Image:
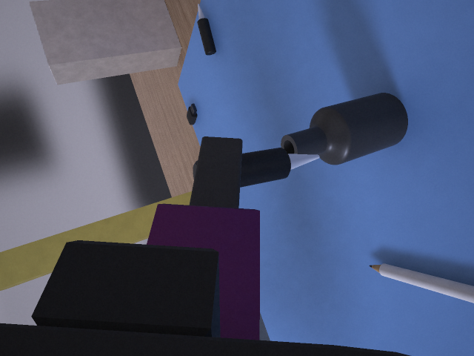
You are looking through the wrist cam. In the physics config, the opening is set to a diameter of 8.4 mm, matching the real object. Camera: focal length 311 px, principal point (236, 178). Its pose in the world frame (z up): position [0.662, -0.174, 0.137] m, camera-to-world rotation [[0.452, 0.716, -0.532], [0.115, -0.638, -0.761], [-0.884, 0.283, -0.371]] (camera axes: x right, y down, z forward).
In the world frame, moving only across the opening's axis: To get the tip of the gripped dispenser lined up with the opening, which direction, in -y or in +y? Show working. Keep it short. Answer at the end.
Move down in the image ≈ -7.1 mm, along [0.81, -0.59, 0.00]
Move away from the camera ≈ 21.7 mm, along [-0.59, -0.81, 0.00]
y: -7.1 × -0.59 + 21.7 × -0.81 = -13.4 mm
So: -y
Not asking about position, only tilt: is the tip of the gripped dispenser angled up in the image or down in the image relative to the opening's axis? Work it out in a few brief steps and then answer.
Tip at (318, 156)
30 mm back along its center line: (252, 168)
If it were straight, that would be at (255, 177)
The difference has a component of 9.3 px up in the image
At about 2.68 px/mm, that's 9.3 / 2.68 = 3.5 mm
Its tail end leans asin(3.5 / 30) = 7° that way, so its tip points down in the image
So: down
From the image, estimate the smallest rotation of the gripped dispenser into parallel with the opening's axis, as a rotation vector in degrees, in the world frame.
[4, 5, 0]
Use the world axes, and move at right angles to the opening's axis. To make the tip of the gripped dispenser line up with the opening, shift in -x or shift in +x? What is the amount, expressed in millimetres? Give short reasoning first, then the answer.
Move down in the image ≈ -7.1 mm, along [0.81, -0.59, 0.00]
Move away from the camera ≈ 21.7 mm, along [-0.59, -0.81, 0.00]
x: -7.1 × 0.81 + 21.7 × -0.59 = -18.6 mm
So: 18.6 mm -x
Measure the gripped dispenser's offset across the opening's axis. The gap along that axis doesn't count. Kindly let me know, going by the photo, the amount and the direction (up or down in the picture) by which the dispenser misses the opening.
Down, 7.1 mm
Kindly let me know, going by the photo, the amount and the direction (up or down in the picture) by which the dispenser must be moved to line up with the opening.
Up, 7.1 mm
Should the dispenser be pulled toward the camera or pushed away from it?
pushed
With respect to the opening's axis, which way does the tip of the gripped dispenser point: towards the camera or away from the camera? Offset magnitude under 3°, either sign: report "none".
none
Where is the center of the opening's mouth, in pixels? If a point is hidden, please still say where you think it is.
(288, 148)
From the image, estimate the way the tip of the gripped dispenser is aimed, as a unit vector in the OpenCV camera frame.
[0.91, -0.17, 0.37]
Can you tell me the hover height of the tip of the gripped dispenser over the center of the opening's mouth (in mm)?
1.5
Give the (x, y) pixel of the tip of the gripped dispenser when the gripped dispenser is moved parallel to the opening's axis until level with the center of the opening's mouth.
(321, 155)
